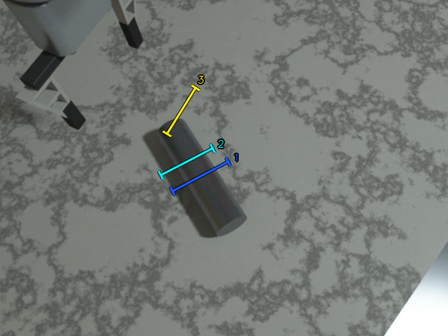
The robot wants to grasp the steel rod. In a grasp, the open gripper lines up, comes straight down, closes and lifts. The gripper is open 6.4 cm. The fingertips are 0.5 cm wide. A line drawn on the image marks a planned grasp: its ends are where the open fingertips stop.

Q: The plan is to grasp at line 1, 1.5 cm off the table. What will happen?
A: It's held firmly, and lifts cleanly.
